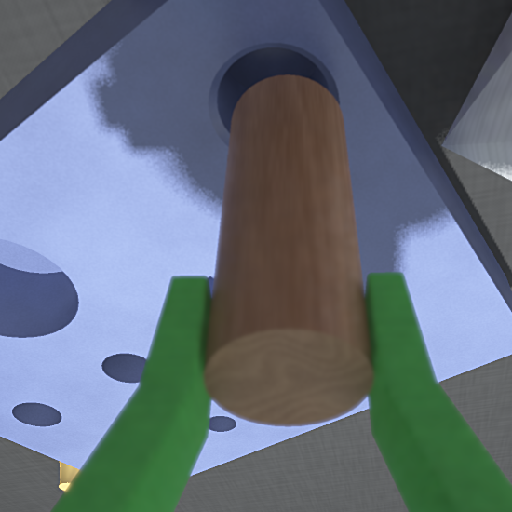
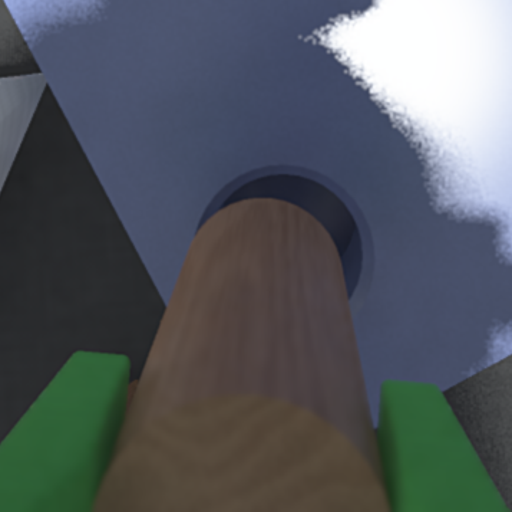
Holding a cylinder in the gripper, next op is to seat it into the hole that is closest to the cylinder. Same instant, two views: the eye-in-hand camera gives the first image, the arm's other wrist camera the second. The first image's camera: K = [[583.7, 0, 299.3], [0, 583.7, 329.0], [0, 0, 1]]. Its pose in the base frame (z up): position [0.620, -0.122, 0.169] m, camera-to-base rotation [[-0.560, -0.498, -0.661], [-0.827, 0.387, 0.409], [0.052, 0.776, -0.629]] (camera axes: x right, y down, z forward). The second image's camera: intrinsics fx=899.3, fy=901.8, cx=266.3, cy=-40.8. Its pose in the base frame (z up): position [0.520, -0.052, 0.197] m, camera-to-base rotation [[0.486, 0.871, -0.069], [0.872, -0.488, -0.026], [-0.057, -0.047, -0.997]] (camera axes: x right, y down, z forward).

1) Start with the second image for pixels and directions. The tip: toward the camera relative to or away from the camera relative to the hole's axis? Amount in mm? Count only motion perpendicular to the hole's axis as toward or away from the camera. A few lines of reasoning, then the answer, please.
The second image: tip at (262, 278), hole at (283, 257)
The first image: tip at (287, 129), hole at (274, 108)
Let g be the gap along the axis, d the offset away from the second image's camera, and s the offset to the right in the second image
s ≈ -2.8 mm
In the second image it looks 3.8 mm out along the axis: 0.27 g + 0.96 d + 0.03 s = 3.8
In the first image it looks 4.7 mm out along the axis: 0.5 g - 0.86 d - 0.08 s = 4.7
Solving: g = 10.7 mm, d = 1.0 mm
So: 1.0 mm away
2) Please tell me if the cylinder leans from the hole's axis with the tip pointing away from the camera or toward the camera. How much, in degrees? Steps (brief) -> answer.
If it were straight, the cylinder would be seen about 17° from end-on
It's seen about 18° from end-on
Its rear end leans 18 - 17 = 1° away from the camera, so its tip points toward the camera
So: 1 degree toward
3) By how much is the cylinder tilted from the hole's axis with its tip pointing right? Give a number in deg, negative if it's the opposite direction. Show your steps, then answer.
Tip at (262, 278)
50 mm back along its center line: (250, 427)
If it were straight, that would be at (234, 419)
The difference has a component of 17.3 px right
At about 9.23 px/mm, that's 17.3 / 9.23 = 1.9 mm
Its rear end leans asin(1.9 / 50) = 2° that way, so its tip points left
So: -2
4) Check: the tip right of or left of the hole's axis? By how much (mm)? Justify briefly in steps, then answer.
Tip at (262, 278), hole at (283, 257)
Gap along the axis ≈ 10.7 mm
Pushed straight in, it lands at (266, 260)
Its miss has a component of 16.1 px left
Scale that way ≈ 5.7 px/mm
Offset = 16.1 / 5.7 = 2.8 mm
So: 2.8 mm left
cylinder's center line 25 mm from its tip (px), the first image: (288, 196)
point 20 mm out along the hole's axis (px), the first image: (276, 156)
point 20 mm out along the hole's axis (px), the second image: (278, 293)
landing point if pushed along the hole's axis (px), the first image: (286, 105)
